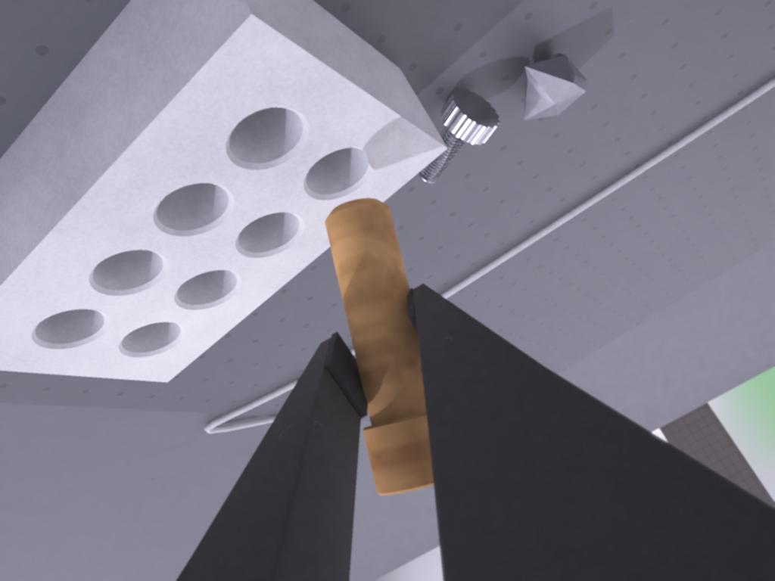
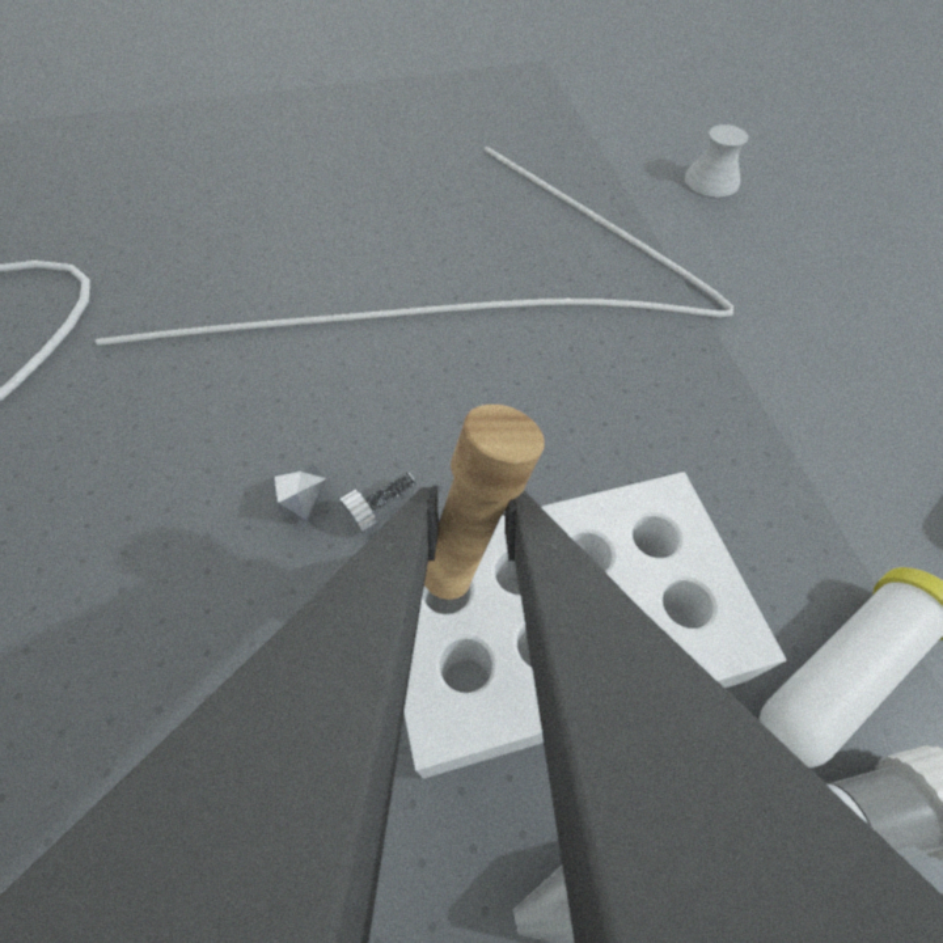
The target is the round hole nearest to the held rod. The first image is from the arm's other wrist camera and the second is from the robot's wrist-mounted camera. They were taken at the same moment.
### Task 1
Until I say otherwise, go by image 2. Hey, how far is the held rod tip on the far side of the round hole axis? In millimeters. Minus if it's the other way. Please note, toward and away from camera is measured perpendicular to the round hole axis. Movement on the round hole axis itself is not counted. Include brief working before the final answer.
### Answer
Image 2: tip at (444, 580), round hole at (446, 589)
Image 1: tip at (355, 207), round hole at (339, 174)
Let g be the gap along the axis, d the offset away from image 2's camera, and s the offset to the right in image 2
s ≈ -0.3 mm
In image 2 it looks 2.3 mm out along the axis: 0.35 g + 0.94 d = 2.3
In image 1 it looks 7.2 mm out along the axis: 0.81 g + 0.56 d + 0.16 s = 7.2
Solving: g = 9.8 mm, d = -1.2 mm
So: -1.2
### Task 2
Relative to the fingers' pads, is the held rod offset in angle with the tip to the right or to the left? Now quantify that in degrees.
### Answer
15° left
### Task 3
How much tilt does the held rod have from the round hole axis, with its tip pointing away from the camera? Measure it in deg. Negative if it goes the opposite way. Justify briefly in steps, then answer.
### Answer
Tip at (444, 580)
50 mm back along its center line: (497, 450)
If it were straight, that would be at (434, 487)
The difference has a component of 37.7 px further from the camera
At about 4.18 px/mm, that's 37.7 / 4.18 = 9.0 mm
Its back end leans asin(9.0 / 50) = 10° that way, so its tip points nearer to the camera
So: -10
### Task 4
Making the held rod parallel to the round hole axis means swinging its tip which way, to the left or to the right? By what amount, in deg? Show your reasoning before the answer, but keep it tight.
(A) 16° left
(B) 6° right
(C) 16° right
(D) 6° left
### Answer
Tip at (444, 580)
50 mm back along its center line: (497, 450)
If it were straight, that would be at (434, 487)
The difference has a component of 68.2 px to the right
At about 4.91 px/mm, that's 68.2 / 4.91 = 13.9 mm
Its back end leans asin(13.9 / 50) = 16° that way, so its tip points to the left
So: C
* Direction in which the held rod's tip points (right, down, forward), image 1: [-0.23, -0.96, 0.18]
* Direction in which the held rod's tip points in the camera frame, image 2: [-0.25, 0.68, 0.69]
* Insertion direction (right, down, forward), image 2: [0.00, 0.52, 0.85]
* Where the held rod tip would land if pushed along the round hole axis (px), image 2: (445, 593)
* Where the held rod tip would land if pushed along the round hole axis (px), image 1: (337, 172)
